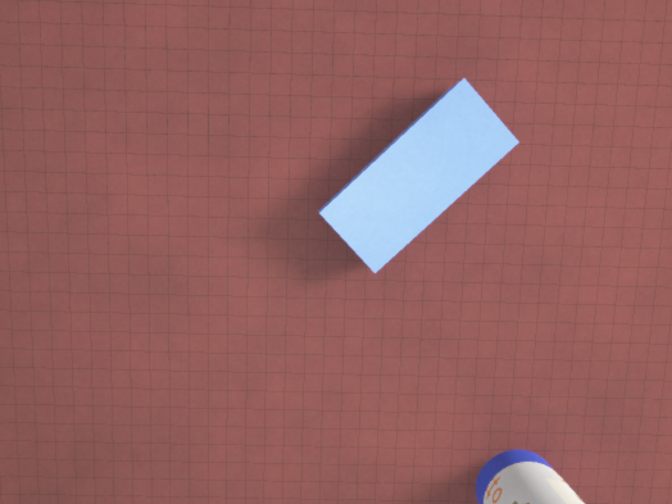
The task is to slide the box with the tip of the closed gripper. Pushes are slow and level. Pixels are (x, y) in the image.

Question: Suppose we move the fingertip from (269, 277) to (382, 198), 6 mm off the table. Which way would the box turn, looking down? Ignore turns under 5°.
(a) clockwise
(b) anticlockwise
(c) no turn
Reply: c
